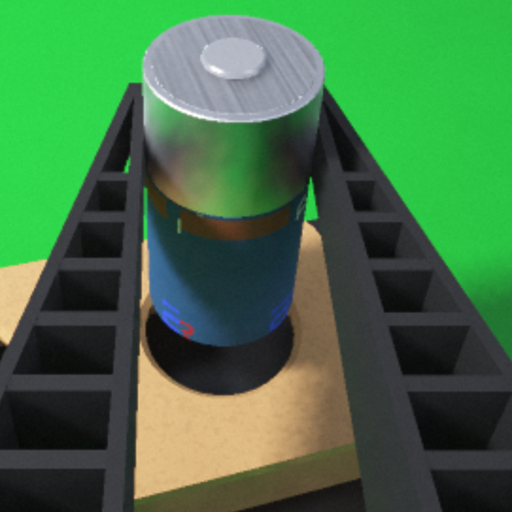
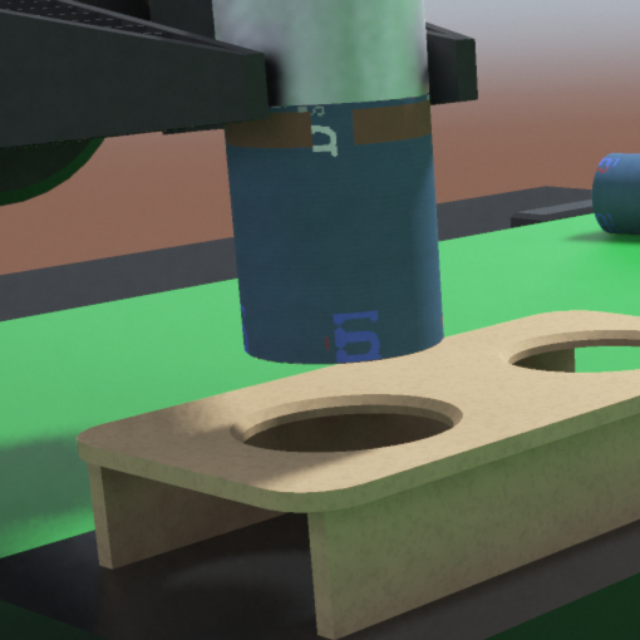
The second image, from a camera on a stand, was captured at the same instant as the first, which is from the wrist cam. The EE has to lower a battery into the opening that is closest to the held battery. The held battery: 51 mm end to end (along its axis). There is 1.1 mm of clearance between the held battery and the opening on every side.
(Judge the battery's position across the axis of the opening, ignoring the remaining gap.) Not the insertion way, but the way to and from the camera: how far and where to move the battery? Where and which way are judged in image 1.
0.7 mm closer to the camera
